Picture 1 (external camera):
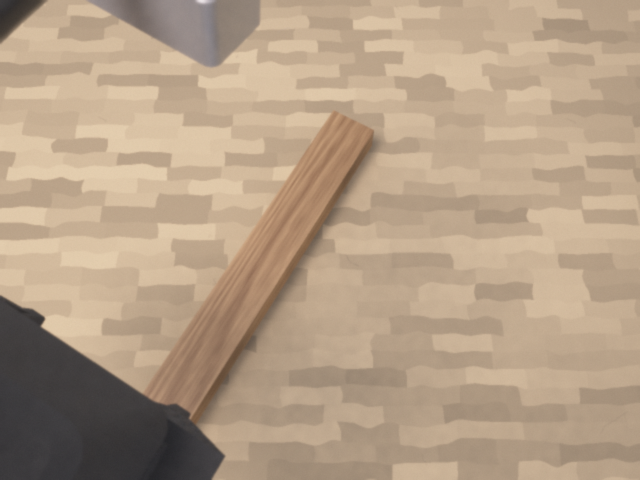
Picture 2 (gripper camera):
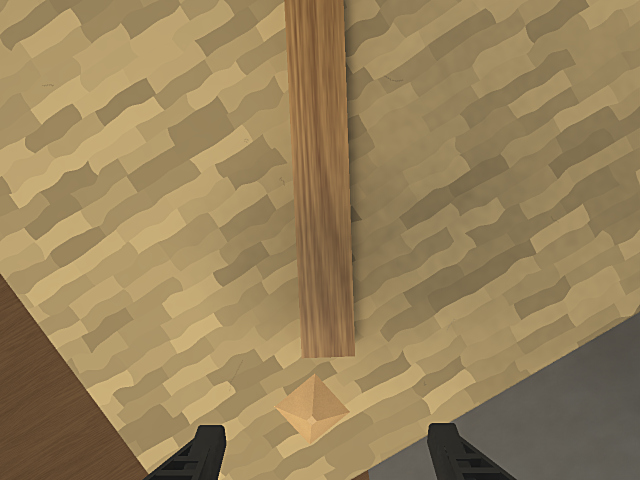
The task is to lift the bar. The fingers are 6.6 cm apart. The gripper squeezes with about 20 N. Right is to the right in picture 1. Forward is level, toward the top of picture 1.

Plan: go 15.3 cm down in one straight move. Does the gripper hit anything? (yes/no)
yes
